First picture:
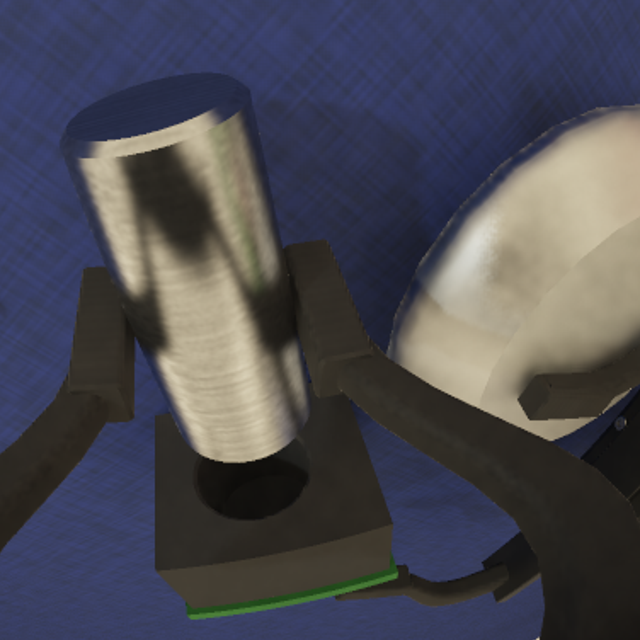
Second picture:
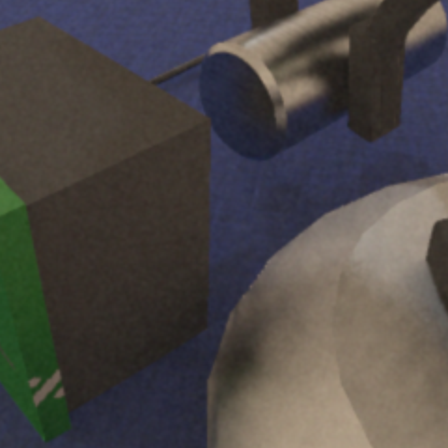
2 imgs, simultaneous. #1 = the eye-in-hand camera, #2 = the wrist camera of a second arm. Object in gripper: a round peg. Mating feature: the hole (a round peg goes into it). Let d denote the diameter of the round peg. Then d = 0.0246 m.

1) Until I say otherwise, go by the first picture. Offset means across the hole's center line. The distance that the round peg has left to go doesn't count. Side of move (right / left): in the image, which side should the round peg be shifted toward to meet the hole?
Left
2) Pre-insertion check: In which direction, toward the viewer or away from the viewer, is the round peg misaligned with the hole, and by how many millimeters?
Toward the viewer, 4 mm
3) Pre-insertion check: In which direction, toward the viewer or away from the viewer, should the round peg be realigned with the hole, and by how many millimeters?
Away from the viewer, 4 mm
